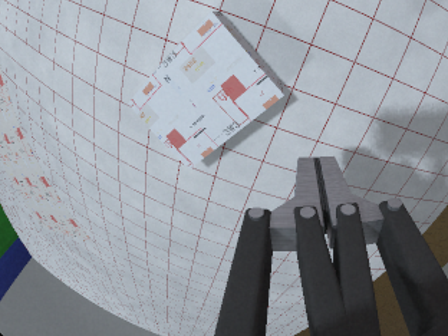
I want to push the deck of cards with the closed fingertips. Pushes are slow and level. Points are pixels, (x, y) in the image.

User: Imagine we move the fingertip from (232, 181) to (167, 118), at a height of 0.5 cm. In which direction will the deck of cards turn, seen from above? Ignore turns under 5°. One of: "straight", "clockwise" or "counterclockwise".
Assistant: clockwise
